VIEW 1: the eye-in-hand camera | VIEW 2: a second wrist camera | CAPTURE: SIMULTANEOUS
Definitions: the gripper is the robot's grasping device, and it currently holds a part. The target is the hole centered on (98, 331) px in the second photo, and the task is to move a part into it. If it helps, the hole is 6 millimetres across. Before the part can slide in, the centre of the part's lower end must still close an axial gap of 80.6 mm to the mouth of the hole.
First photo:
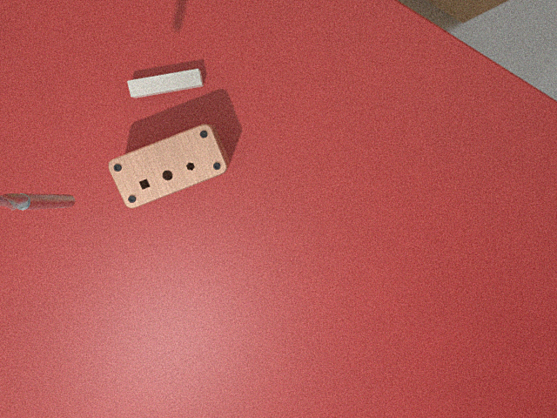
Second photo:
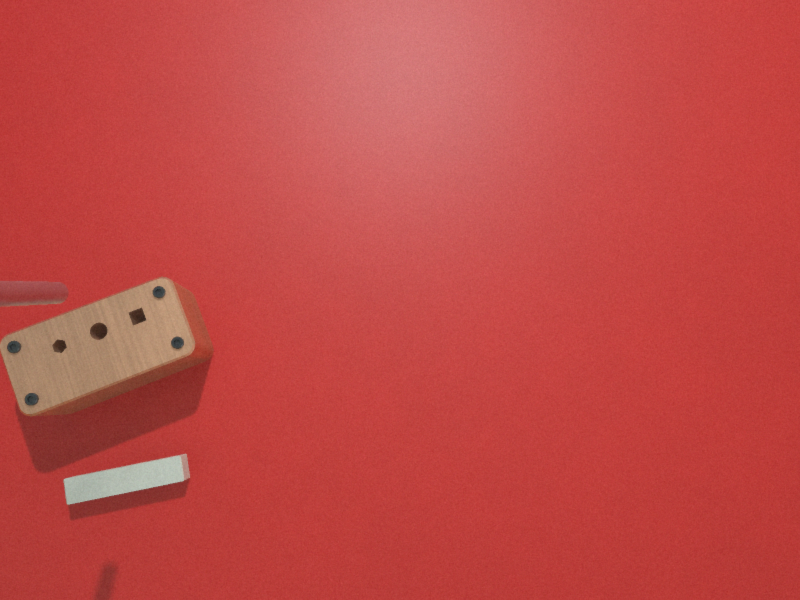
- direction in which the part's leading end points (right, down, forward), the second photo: [-0.06, -0.02, 1.00]
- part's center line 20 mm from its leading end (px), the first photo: [41, 201]
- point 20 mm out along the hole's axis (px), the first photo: [160, 179]
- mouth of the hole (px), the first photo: [167, 175]
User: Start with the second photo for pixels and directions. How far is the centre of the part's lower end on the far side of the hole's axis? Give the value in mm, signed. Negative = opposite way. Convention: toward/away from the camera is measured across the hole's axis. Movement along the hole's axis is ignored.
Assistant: -20.0
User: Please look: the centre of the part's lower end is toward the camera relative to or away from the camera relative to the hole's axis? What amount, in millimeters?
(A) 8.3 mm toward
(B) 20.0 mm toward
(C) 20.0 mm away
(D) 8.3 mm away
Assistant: B
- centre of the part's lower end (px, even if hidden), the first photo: [68, 200]
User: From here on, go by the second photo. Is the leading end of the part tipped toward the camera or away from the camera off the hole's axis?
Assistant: away
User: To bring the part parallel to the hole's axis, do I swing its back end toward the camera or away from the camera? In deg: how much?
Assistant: 3° away
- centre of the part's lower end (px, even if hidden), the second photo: [58, 292]
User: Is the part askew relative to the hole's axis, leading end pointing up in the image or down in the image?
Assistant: up
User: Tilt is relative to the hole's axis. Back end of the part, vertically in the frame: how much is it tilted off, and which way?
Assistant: 9°, down
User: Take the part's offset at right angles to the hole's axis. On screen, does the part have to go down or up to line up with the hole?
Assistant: Down
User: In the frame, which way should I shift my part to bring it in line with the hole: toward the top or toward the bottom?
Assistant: bottom
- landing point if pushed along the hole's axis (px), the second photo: [160, 327]
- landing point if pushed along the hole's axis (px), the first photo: [129, 177]
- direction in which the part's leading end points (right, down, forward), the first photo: [-0.06, -0.02, 1.00]
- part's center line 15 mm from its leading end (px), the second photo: [26, 293]
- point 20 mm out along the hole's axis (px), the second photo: [74, 325]
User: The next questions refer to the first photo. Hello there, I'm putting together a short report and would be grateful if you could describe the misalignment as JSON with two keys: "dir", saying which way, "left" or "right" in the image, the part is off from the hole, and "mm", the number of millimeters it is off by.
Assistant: {"dir": "left", "mm": 21.2}
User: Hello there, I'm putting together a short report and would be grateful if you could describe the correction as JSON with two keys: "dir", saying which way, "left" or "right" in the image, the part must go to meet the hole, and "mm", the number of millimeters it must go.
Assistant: {"dir": "right", "mm": 21.2}
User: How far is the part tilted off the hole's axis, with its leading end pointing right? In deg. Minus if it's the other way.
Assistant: 0
